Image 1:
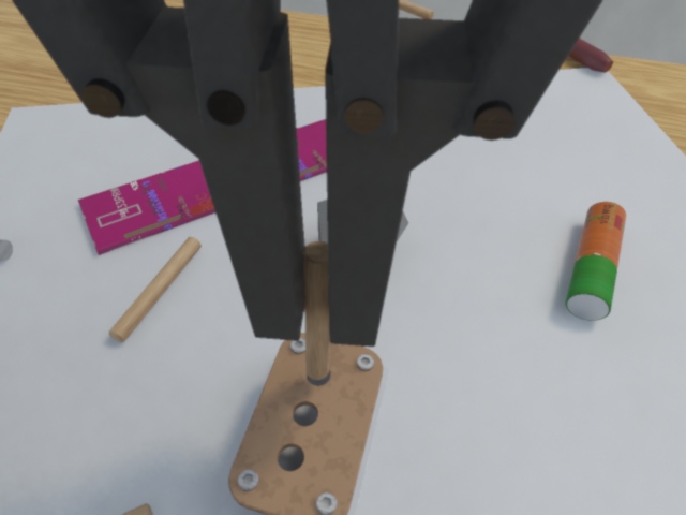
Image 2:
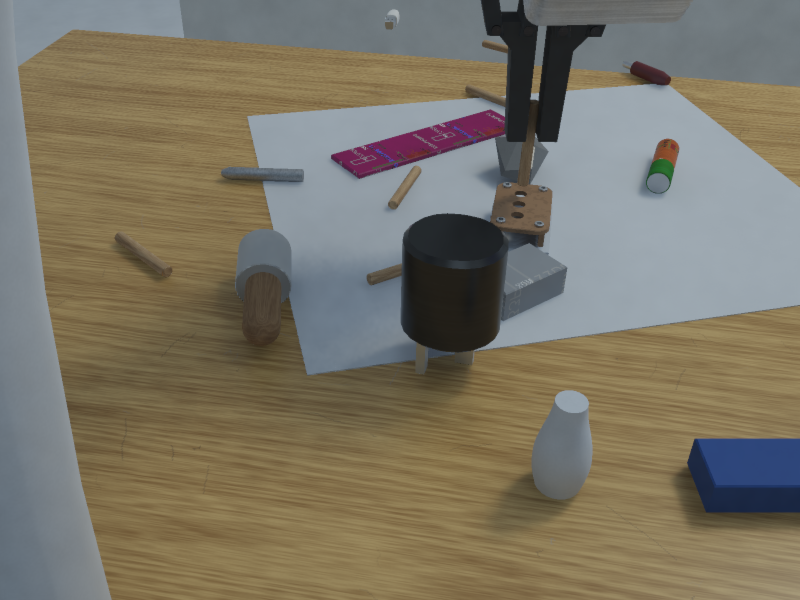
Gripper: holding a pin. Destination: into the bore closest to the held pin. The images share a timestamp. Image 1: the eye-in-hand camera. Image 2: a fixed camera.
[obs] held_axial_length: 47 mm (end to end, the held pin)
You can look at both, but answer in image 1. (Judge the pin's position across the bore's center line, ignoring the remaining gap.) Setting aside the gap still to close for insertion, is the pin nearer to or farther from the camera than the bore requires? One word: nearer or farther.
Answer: nearer

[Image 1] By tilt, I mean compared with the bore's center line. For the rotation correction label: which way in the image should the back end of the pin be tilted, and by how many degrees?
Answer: Left, 2°
